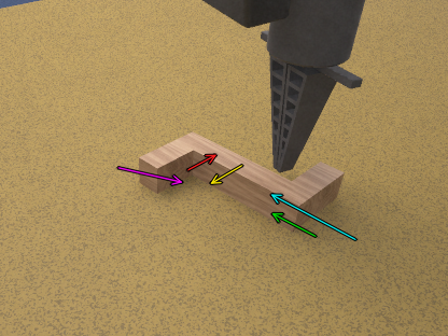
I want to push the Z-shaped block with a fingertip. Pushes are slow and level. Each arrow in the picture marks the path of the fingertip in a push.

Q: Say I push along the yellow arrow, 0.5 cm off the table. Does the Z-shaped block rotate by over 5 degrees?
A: Yes
